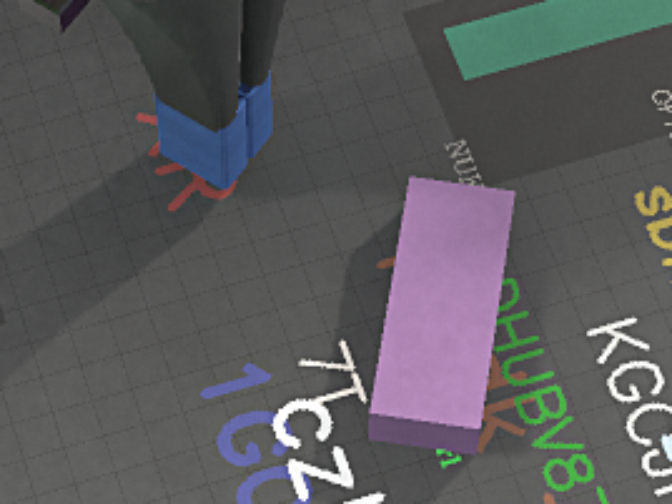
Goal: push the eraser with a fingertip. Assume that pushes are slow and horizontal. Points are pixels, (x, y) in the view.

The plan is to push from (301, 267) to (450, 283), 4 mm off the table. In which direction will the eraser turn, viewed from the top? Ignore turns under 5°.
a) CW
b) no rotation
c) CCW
a
